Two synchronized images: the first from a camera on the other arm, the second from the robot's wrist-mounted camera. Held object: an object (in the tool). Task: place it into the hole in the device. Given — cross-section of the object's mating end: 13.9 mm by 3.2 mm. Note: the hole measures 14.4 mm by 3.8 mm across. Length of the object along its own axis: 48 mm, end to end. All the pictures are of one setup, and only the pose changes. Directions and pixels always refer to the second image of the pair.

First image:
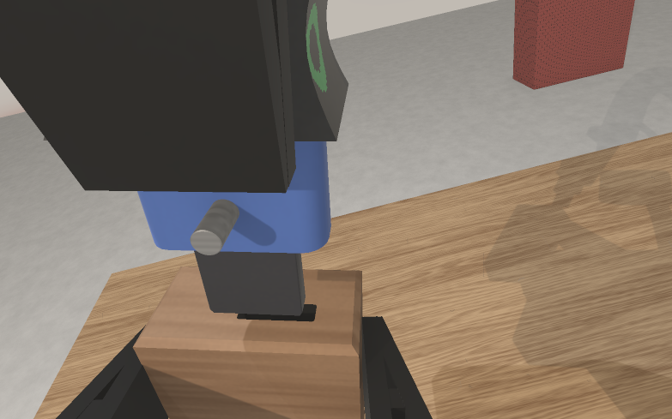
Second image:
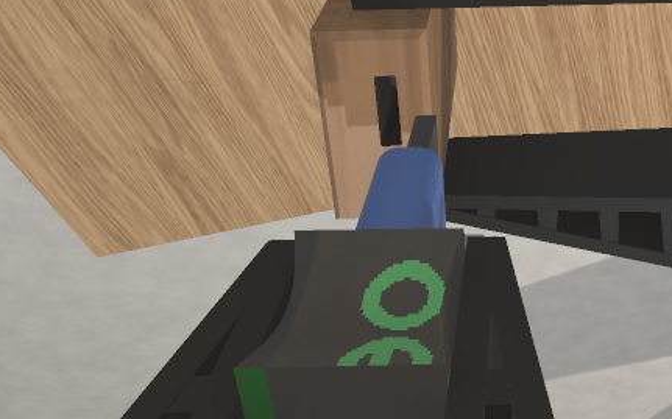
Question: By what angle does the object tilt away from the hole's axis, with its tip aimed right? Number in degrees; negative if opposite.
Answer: 2
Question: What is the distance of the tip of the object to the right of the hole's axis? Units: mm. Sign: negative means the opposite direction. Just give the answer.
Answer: 8
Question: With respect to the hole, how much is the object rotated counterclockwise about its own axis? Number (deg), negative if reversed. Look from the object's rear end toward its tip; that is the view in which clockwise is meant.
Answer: 0
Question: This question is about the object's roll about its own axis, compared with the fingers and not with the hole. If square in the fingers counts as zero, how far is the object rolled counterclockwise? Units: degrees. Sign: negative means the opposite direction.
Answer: 0
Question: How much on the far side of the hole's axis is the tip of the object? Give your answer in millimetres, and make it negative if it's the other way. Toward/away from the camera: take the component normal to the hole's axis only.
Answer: -3

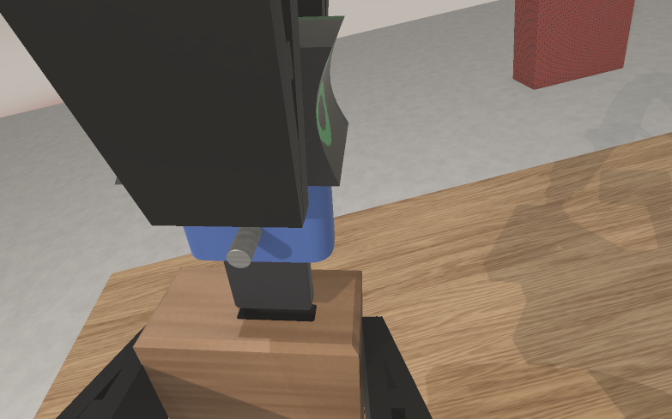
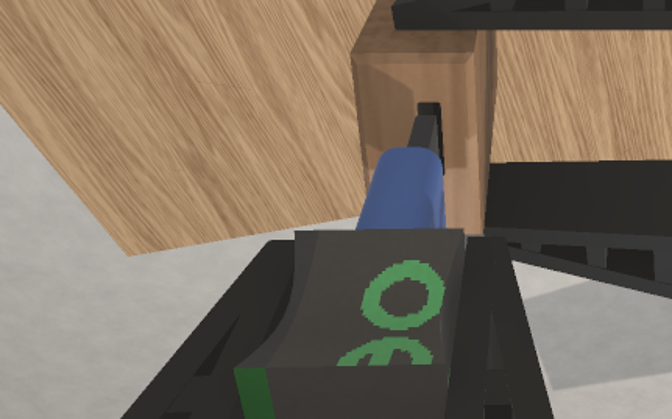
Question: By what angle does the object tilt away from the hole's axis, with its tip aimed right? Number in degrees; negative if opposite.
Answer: 0
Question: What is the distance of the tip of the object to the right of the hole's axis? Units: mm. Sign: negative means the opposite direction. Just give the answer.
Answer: 0
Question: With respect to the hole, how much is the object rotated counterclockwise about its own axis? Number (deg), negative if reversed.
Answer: 0
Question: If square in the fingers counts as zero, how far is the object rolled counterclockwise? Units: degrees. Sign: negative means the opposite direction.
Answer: 0
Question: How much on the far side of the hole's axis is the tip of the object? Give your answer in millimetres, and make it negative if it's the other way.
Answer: 0
